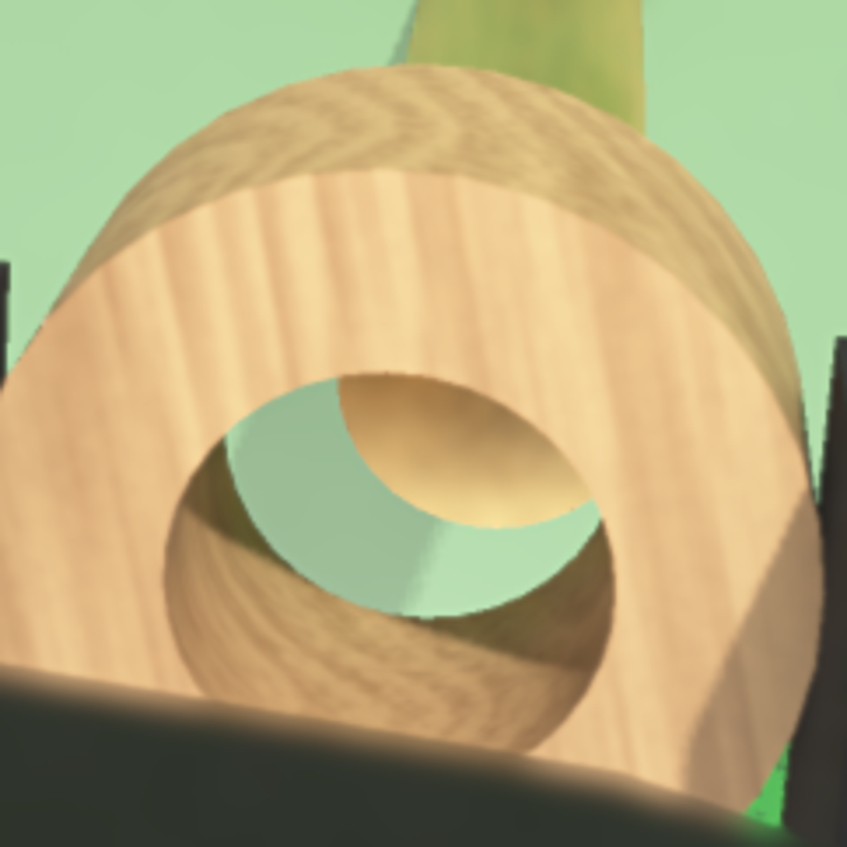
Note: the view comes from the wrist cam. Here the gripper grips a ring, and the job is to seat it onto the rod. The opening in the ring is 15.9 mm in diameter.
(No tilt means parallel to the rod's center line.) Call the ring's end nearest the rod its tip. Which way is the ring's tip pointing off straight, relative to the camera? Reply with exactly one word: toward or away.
away
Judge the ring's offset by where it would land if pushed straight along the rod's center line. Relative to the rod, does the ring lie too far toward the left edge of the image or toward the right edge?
It lies too far toward the left edge.
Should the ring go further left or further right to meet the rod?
right
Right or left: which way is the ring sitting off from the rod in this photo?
left
